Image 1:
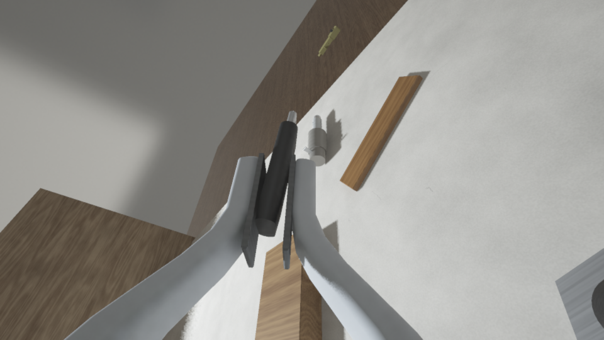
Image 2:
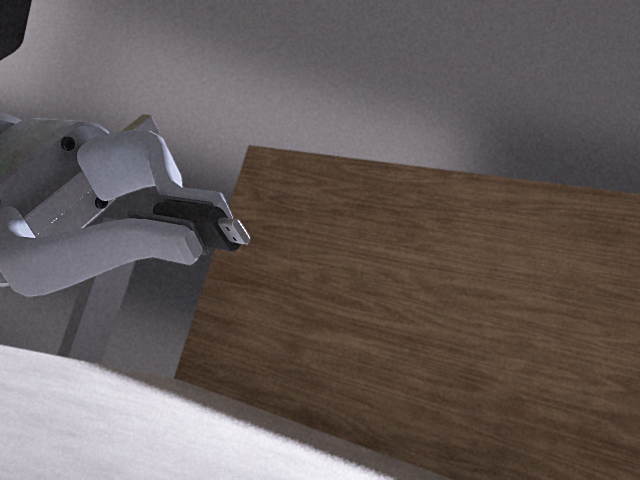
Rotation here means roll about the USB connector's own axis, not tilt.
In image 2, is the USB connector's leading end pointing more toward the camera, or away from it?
Toward

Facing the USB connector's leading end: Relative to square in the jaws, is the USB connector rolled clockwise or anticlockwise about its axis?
Anticlockwise
